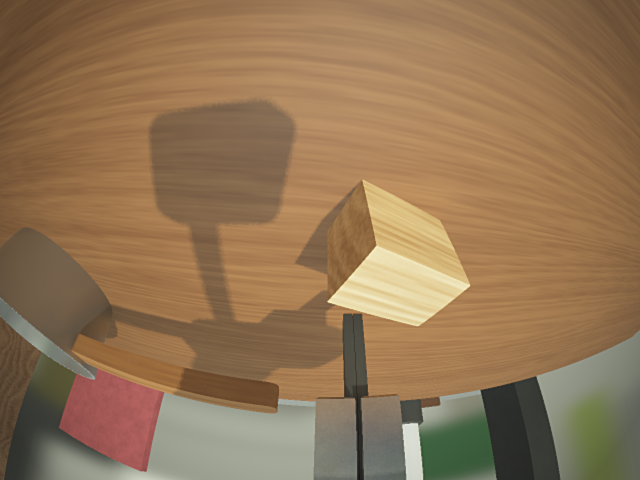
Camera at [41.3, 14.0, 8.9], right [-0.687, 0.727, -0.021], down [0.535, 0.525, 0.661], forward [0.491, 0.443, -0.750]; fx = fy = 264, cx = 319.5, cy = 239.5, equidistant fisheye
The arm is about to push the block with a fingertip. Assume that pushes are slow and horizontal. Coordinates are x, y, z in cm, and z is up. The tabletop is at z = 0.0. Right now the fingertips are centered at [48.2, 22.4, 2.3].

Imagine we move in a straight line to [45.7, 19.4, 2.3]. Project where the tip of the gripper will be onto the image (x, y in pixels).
[348, 263]

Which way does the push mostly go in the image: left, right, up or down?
up

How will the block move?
It slides, and turns clockwise by about 30° (seen from above).

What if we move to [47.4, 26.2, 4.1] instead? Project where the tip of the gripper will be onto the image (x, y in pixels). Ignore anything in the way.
[412, 367]

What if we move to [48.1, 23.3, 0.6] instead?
[362, 297]

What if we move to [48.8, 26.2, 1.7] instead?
[386, 336]

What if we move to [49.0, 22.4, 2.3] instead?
[339, 325]

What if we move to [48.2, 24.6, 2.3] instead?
[379, 334]

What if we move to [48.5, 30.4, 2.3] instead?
[425, 359]

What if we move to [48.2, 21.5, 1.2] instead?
[338, 293]

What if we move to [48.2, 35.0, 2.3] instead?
[452, 368]
